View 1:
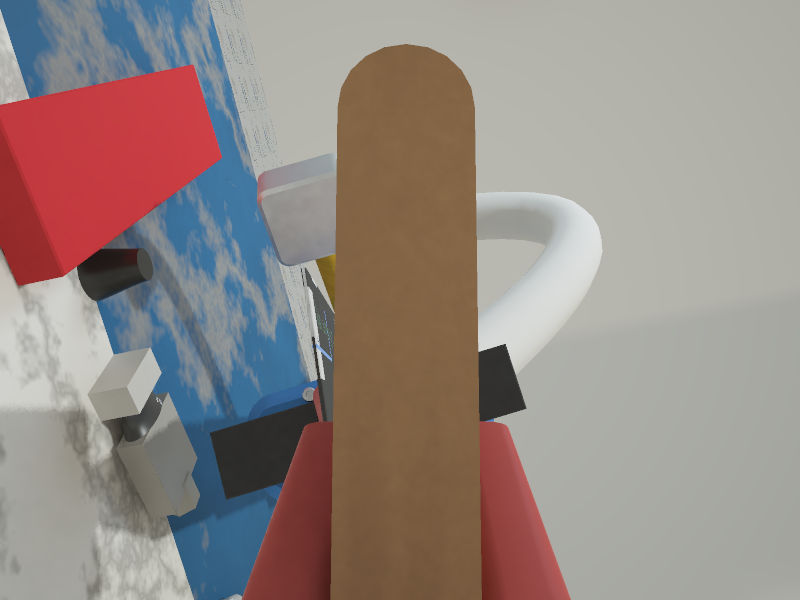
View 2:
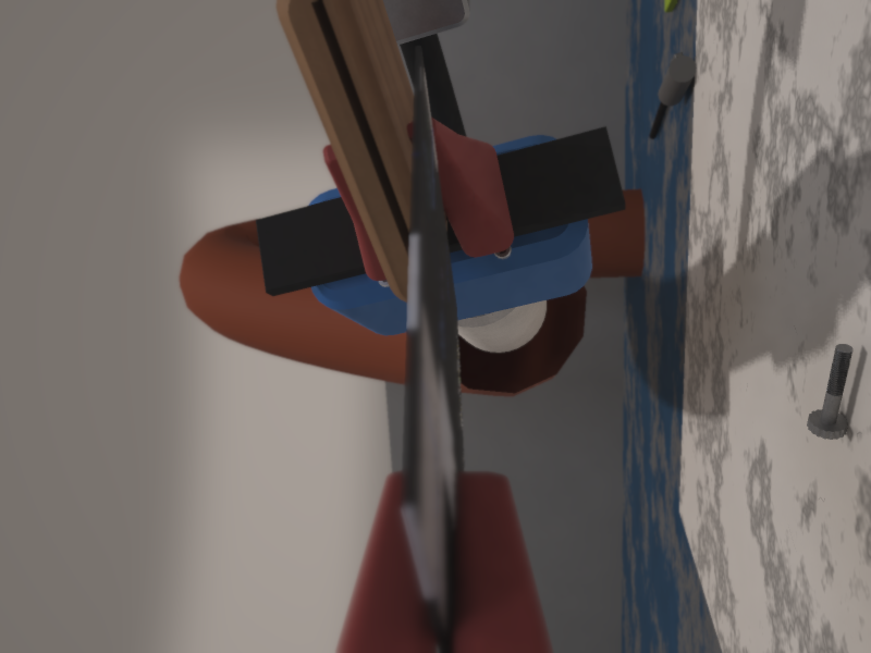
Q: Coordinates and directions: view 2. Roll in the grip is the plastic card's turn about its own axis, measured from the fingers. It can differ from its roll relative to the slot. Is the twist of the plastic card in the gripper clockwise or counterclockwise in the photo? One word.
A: counterclockwise
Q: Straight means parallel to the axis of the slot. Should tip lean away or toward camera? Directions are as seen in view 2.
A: away
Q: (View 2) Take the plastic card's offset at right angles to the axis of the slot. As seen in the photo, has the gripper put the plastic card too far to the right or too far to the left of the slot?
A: It has put it too far to the right.
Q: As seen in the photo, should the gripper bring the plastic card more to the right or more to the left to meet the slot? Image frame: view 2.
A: It should bring it more to the left.
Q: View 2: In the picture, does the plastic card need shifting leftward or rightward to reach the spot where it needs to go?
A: It needs shifting leftward.
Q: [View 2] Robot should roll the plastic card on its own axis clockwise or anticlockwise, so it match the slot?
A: anticlockwise
